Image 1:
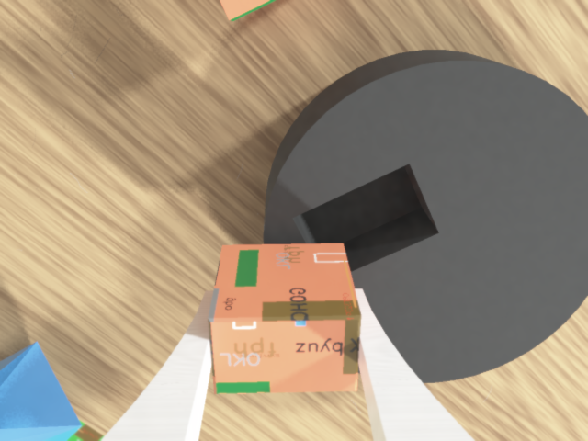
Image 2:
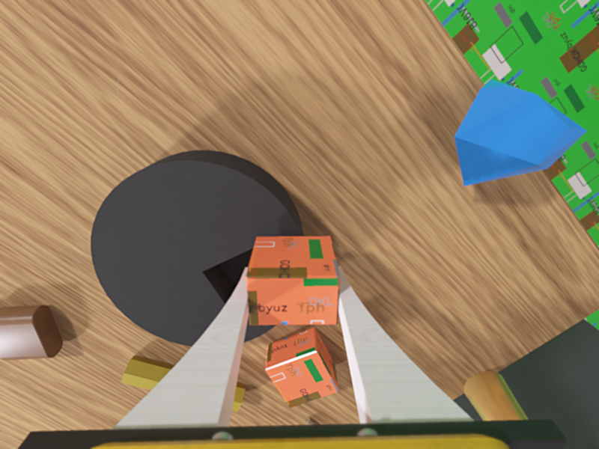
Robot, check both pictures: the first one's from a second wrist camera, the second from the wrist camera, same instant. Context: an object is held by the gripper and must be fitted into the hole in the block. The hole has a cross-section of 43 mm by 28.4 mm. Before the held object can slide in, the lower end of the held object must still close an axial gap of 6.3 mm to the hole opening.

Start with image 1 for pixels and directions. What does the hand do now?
Twist the object 26° counterclockwise, as seen from its rear end. Move the object 31.3 mm right and 10.5 mm toward the camera. Then guide it straight in.
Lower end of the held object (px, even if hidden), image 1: [283, 276]
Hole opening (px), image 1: [366, 225]
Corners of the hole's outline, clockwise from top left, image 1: [292, 218], [409, 163], [439, 233], [327, 282]
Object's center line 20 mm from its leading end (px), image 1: [284, 309]
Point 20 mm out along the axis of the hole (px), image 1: [376, 251]
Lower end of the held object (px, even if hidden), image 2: [293, 256]
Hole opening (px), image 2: [245, 275]
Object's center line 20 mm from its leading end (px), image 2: [293, 274]
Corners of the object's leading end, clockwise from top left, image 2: [258, 237], [328, 237], [327, 275], [260, 275]
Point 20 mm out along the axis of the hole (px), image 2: [240, 295]
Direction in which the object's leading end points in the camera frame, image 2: [-0.01, -0.37, 0.93]
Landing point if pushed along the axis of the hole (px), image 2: [293, 251]
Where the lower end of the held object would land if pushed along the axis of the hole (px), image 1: [283, 267]
